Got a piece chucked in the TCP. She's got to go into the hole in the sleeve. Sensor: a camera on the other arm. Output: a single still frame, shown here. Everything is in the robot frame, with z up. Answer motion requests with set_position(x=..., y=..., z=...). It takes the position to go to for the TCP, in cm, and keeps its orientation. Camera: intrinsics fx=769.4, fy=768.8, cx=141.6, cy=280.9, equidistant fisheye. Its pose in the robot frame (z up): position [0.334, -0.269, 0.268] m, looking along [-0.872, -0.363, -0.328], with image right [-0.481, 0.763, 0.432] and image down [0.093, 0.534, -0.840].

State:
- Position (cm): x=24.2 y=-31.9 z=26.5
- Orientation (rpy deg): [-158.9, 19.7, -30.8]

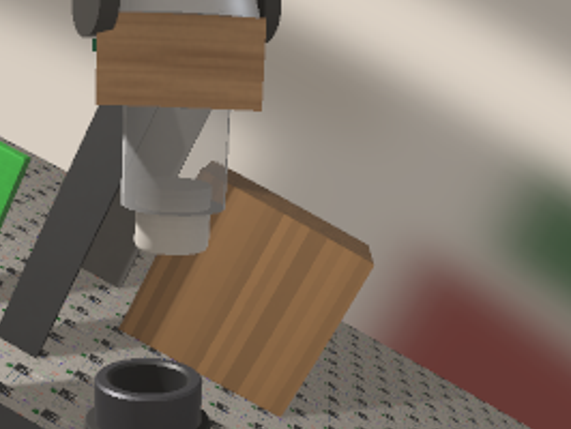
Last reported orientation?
[-158.9, 19.7, -30.8]
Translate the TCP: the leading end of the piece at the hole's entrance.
set_position(x=24.0, y=-31.3, z=24.5)
